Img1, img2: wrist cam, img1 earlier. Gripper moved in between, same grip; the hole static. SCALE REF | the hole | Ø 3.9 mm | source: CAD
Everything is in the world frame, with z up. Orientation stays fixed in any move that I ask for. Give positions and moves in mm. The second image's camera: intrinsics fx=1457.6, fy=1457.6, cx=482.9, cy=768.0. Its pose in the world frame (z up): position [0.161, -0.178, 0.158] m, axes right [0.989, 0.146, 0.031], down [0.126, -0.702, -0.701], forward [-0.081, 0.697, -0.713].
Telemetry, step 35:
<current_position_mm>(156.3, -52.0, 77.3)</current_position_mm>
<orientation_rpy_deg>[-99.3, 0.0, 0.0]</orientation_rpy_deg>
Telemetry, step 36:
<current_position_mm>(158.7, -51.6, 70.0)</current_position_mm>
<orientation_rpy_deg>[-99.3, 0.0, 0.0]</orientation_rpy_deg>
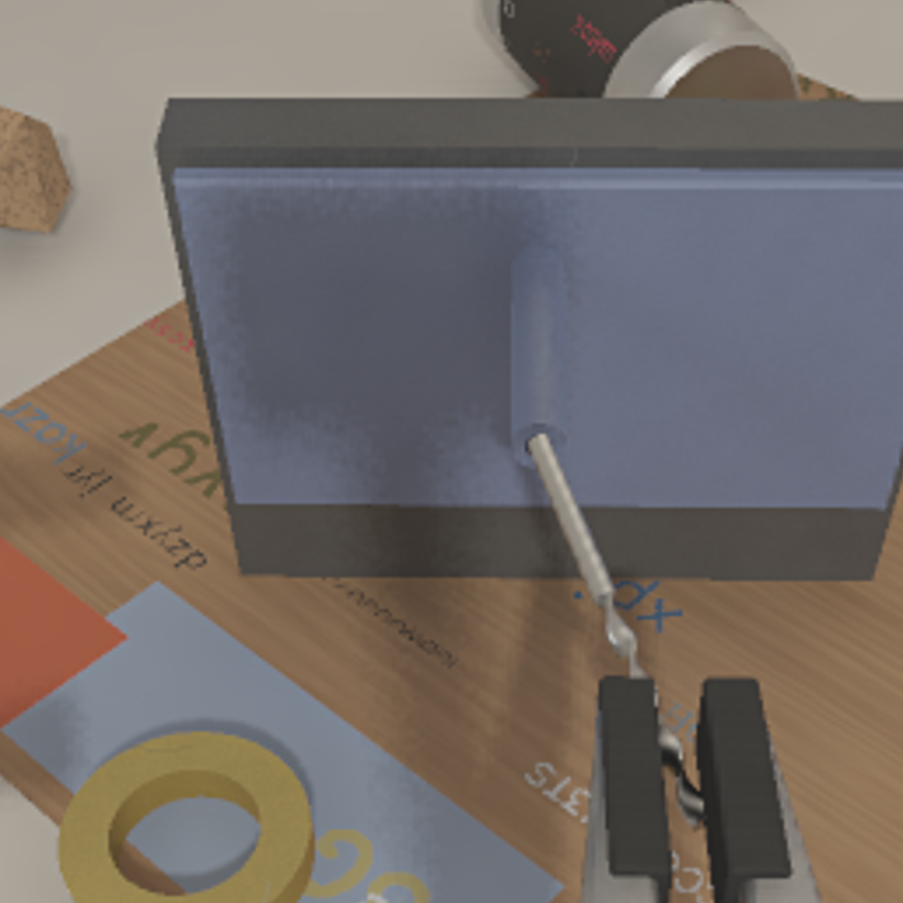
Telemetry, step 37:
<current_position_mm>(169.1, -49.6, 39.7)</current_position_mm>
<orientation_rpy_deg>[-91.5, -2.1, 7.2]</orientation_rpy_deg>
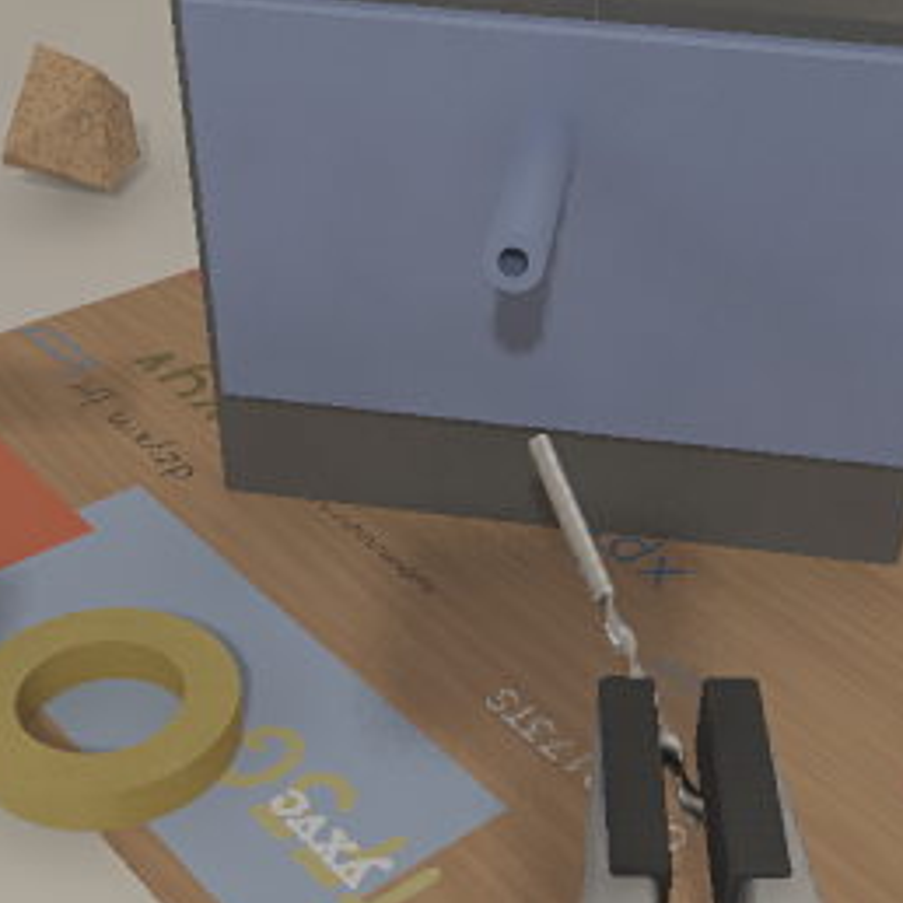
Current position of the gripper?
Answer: (169.1, -49.6, 39.7)
